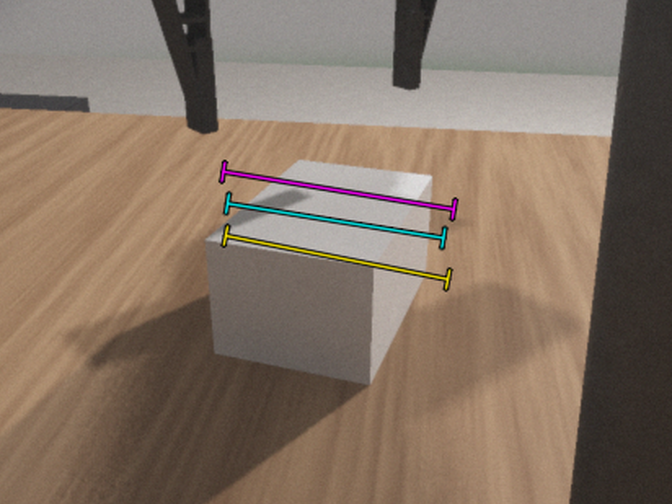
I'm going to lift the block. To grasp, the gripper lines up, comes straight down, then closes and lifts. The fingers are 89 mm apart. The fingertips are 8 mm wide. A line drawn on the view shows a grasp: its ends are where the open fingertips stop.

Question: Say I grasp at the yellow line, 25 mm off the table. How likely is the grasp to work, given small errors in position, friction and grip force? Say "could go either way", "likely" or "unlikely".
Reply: likely
